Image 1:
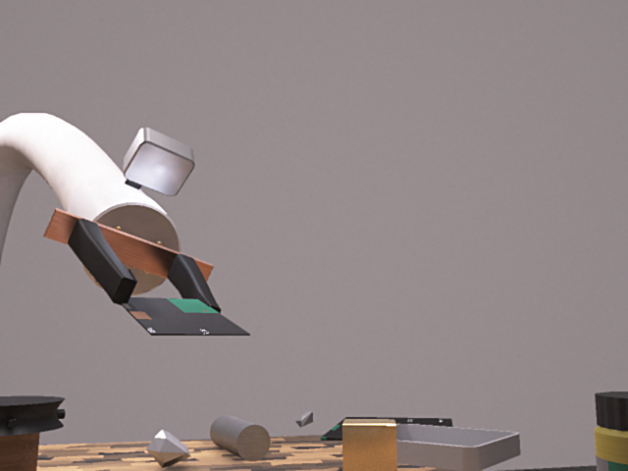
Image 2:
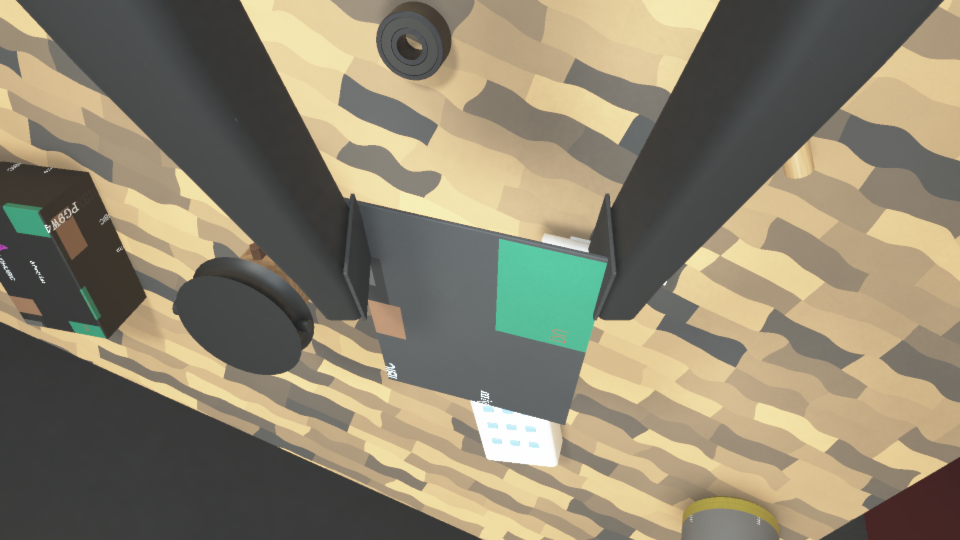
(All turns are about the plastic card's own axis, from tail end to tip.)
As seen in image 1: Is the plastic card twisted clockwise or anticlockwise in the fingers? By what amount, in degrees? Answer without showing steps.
anticlockwise, 16 degrees
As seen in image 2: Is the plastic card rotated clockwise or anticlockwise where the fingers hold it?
clockwise
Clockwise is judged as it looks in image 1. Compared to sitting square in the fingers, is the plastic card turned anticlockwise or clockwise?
anticlockwise
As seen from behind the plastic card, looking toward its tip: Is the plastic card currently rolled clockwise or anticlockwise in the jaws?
clockwise
